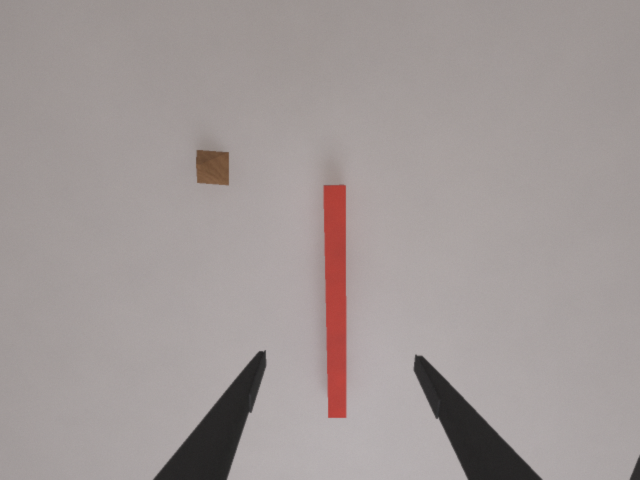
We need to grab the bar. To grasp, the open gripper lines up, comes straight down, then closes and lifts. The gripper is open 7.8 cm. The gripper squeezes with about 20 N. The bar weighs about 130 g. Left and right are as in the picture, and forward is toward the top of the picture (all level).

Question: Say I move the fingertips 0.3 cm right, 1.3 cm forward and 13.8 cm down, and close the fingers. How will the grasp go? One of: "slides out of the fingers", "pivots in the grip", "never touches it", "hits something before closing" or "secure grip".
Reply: secure grip

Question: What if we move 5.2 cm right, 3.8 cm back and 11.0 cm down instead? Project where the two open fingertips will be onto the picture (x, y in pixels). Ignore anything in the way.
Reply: [346, 319] and [428, 321]

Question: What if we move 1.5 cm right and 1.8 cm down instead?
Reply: [297, 338] and [429, 342]

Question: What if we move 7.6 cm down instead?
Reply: [286, 297] and [383, 299]

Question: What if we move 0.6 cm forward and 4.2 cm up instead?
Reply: [241, 415] and [451, 422]

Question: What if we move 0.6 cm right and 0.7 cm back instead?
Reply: [278, 370] and [425, 374]

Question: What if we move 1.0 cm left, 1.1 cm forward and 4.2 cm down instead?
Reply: [263, 302] and [380, 305]

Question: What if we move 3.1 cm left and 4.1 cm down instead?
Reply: [233, 318] and [348, 321]

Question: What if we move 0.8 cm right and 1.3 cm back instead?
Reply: [282, 379] and [427, 383]
